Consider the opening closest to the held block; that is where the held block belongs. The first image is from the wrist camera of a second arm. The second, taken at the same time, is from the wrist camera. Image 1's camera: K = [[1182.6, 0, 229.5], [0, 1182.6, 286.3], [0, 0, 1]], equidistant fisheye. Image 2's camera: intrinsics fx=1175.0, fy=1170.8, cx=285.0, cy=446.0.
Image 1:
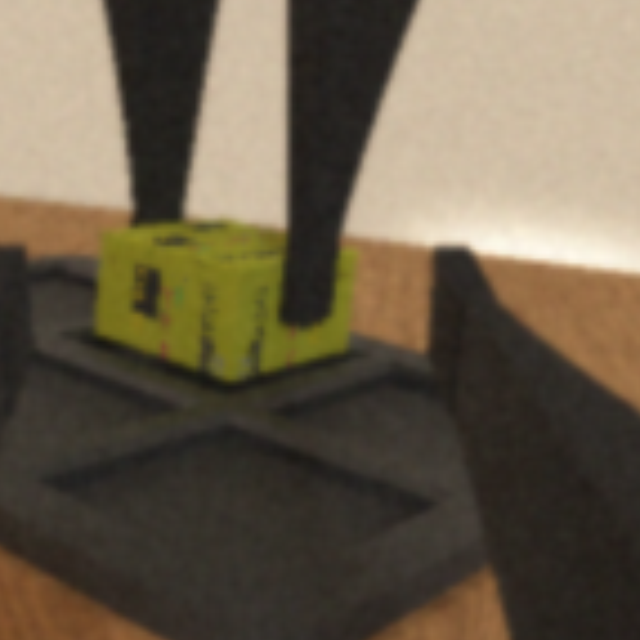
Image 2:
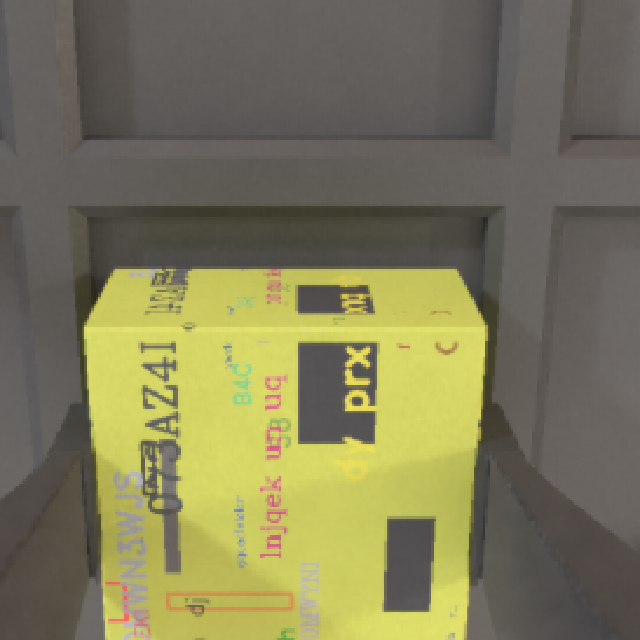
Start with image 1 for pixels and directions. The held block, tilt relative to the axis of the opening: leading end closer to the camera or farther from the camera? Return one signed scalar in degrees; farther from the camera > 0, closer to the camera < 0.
0
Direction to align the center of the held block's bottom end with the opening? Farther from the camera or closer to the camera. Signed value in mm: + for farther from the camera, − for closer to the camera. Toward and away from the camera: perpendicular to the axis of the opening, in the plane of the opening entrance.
-1.7
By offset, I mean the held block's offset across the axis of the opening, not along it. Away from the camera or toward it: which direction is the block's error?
Away from the camera.
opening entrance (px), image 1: (214, 344)
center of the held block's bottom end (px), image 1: (222, 342)
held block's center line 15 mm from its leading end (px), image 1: (227, 284)
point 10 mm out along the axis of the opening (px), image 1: (218, 305)
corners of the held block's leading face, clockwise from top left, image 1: (95, 334), (215, 310), (346, 350), (230, 382)
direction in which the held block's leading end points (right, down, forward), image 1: [-0.09, 0.97, 0.23]
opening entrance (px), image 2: (287, 408)
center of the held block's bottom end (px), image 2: (285, 425)
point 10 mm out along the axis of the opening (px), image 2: (287, 436)
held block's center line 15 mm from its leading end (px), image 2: (285, 469)
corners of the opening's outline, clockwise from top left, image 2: (84, 220), (490, 220), (465, 574), (108, 574)
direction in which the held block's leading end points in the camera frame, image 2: [0.00, -0.40, 0.92]
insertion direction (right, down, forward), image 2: [0.00, -0.40, 0.92]
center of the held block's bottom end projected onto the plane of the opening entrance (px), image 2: (285, 425)
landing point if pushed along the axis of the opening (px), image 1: (222, 343)
